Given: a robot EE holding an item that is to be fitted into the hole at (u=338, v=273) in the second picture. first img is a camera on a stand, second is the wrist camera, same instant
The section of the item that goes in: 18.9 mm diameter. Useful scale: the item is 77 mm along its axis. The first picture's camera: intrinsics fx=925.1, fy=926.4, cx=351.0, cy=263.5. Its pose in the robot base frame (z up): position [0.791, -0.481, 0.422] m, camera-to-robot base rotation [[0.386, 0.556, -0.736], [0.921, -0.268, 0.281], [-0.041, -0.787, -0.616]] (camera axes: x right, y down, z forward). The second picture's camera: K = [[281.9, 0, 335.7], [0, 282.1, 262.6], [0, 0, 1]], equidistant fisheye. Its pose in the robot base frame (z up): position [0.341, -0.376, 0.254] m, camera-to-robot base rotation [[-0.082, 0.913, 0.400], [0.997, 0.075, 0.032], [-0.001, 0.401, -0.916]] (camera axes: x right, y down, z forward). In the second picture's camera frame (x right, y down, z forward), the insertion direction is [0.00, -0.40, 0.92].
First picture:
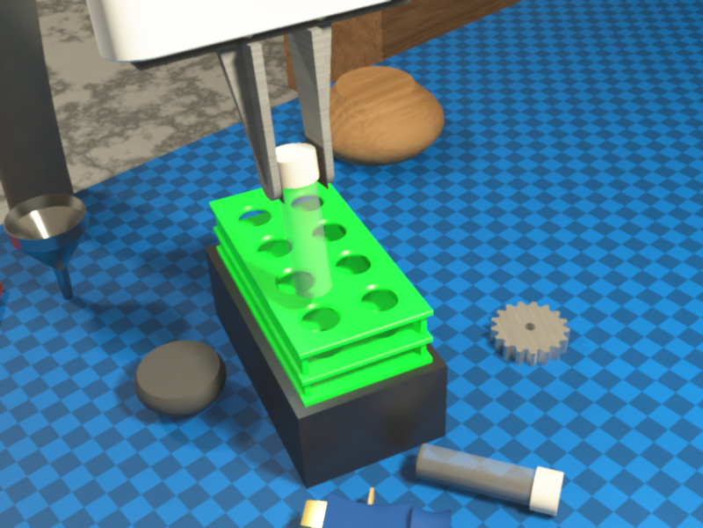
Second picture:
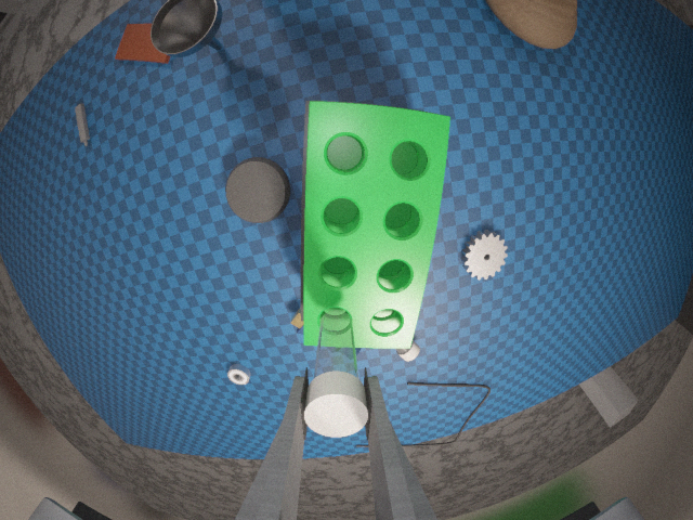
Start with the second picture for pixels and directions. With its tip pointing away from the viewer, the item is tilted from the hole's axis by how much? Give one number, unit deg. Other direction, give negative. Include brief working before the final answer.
If it were straight, the item would be seen about 36° from end-on
It's seen about 26° from end-on
Its tail end leans 36 - 26 = 10° toward the viewer, so its tip points away from the viewer
Answer: 10

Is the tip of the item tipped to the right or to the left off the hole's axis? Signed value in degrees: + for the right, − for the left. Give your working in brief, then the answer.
Tip at (336, 323)
50 mm back along its center line: (336, 374)
If it were straight, that would be at (336, 387)
The difference has a component of 0.2 px to the right
At about 2.27 px/mm, that's 0.2 / 2.27 = 0.1 mm
Its tail end leans asin(0.1 / 50) = 0° that way
Answer: 0

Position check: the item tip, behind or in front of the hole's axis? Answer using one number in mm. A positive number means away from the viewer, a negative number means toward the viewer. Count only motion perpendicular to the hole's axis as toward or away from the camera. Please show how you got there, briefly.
The second picture: tip at (336, 323), hole at (338, 273)
The first picture: tip at (313, 289), hole at (295, 280)
Let g be the gap along the axis, d the offset away from the second picture's camera, and s the offset to the right in the second picture
s ≈ -1.2 mm
In the second picture it looks 29.6 mm out along the axis: 0.44 g + 0.9 d + 0.01 s = 29.6
In the first picture it looks -5.9 mm out along the axis: 0.78 g - 0.58 d + 0.23 s = -5.9
Solving: g = 12.7 mm, d = 26.7 mm
Answer: 26.7

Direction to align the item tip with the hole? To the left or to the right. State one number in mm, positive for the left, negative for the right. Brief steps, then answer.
Tip at (336, 323), hole at (338, 273)
Gap along the axis ≈ 12.7 mm
Pushed straight in, it lands at (336, 311)
Its miss has a component of 2.0 px to the left
Scale that way ≈ 1.65 px/mm
Offset = 2.0 / 1.65 = 1.2 mm
Answer: -1.2

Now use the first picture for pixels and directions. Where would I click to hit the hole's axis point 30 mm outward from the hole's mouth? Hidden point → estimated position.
(291, 235)

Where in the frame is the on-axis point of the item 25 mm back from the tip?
(306, 247)

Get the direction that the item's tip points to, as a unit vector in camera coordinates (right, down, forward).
[0.12, 0.86, 0.49]

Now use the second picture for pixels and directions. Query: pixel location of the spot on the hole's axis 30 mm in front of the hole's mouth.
(338, 300)

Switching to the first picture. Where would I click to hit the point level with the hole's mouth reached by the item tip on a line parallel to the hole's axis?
(315, 308)

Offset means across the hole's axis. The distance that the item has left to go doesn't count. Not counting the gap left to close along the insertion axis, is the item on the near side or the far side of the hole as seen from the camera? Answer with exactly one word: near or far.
near
